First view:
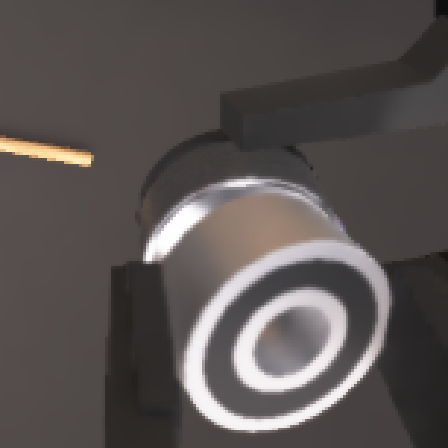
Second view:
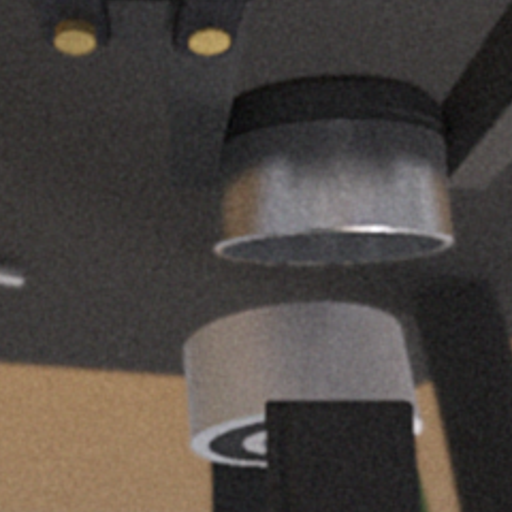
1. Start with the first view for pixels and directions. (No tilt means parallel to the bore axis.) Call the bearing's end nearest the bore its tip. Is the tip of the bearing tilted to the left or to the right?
The tip is tilted to the left.
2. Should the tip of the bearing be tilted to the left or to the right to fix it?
The tip should be tilted to the right.
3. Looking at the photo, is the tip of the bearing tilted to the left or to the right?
To the left.
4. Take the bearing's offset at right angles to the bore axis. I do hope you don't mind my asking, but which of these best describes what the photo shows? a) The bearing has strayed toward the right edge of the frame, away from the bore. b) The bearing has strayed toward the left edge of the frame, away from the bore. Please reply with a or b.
b
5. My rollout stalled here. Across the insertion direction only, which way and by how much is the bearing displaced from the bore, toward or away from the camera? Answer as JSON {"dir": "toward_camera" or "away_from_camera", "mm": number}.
{"dir": "toward_camera", "mm": 7.1}
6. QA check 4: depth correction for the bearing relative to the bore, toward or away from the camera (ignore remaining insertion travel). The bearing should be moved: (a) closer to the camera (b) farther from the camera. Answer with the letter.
b
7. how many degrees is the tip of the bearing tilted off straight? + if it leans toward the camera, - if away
+6.8°
